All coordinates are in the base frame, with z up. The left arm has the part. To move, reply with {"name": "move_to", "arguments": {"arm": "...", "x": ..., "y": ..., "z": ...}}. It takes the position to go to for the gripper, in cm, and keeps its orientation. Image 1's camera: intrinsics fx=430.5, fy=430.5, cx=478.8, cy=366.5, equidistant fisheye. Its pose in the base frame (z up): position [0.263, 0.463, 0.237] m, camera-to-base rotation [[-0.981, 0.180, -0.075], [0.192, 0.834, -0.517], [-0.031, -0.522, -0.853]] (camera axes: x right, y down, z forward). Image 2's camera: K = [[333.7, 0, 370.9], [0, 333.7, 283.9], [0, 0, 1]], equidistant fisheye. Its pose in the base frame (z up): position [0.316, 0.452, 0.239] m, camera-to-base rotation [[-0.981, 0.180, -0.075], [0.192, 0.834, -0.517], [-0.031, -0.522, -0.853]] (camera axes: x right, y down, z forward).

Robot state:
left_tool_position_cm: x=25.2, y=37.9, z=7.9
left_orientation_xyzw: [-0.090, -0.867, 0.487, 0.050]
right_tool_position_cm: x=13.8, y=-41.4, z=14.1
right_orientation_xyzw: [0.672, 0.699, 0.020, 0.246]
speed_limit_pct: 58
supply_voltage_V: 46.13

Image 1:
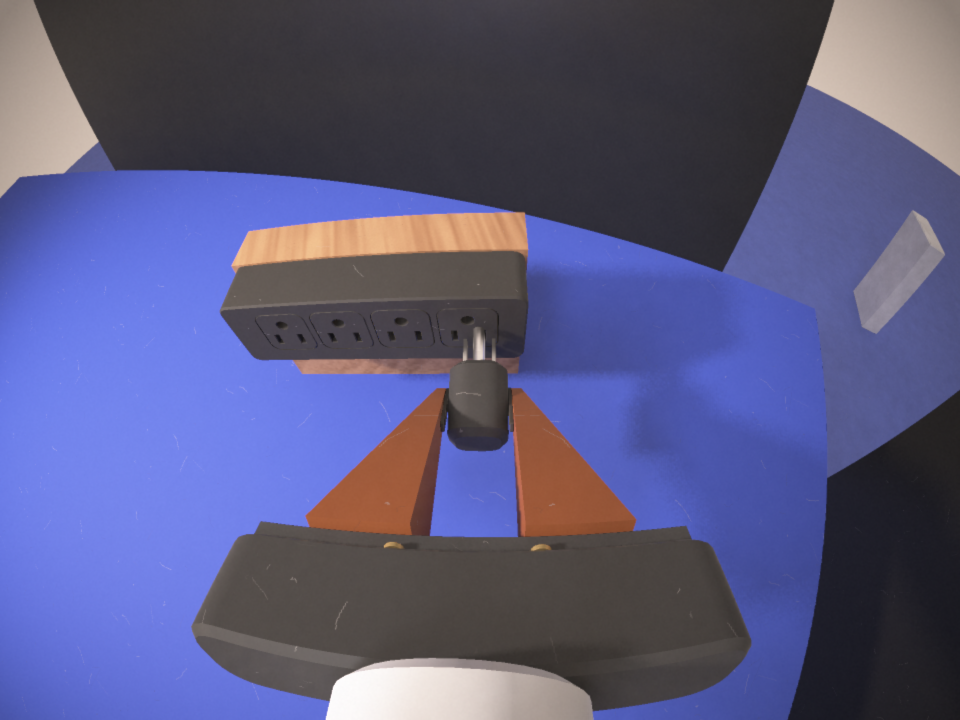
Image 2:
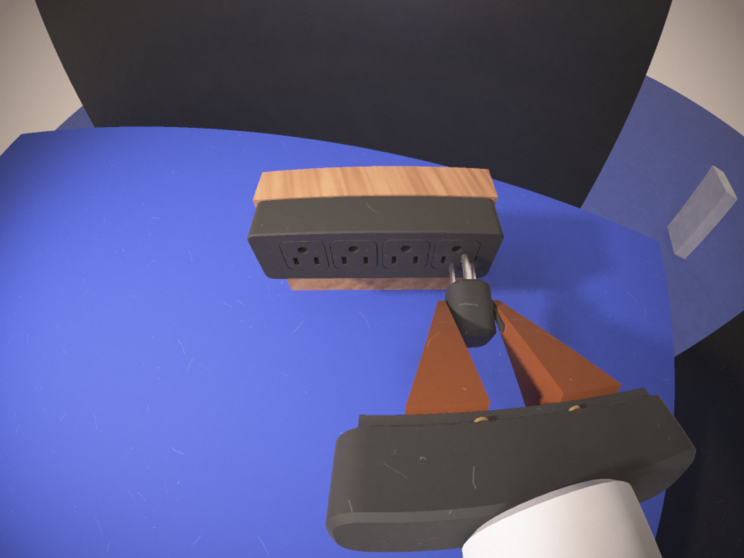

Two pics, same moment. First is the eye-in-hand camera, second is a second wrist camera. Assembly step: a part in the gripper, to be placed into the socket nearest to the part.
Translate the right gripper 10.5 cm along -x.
{"name": "move_to", "arguments": {"arm": "right", "x": 3.3, "y": -41.4, "z": 14.1}}
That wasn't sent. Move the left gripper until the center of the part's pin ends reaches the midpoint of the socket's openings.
{"name": "move_to", "arguments": {"arm": "left", "x": 25.6, "y": 37.6, "z": 8.2}}
